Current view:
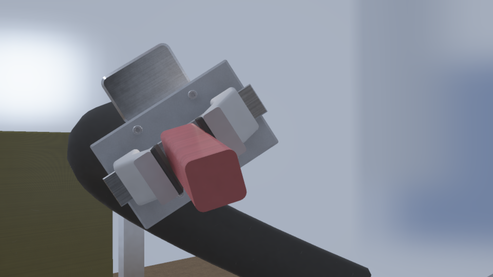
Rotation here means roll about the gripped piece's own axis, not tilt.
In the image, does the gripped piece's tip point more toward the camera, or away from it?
Toward
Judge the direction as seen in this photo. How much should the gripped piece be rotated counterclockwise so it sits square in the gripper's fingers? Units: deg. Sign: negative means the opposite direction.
17
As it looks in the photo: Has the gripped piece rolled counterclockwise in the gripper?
No
